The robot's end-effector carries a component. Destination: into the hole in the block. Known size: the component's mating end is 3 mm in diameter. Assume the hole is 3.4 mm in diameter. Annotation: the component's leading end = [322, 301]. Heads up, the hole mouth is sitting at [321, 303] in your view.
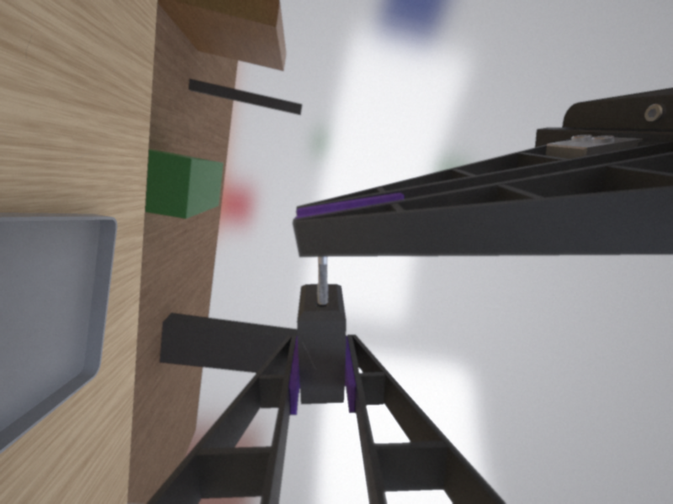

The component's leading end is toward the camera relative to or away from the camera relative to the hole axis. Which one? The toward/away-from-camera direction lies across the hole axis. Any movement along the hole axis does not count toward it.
Toward
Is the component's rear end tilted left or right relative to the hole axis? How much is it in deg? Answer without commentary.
0 deg
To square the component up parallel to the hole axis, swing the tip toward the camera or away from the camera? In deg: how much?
Away, 2 deg
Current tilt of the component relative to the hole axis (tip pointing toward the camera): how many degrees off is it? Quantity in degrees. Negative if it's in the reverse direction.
2
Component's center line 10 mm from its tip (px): [322, 270]
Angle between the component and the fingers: 81 deg
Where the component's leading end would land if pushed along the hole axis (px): [322, 308]
